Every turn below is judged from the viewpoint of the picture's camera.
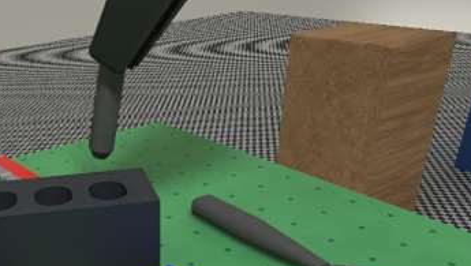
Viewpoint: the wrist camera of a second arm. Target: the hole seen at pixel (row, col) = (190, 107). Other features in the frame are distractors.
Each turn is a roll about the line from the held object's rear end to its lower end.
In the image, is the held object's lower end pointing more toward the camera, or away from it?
Away

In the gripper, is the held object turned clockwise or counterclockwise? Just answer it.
Counterclockwise

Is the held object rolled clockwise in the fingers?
No
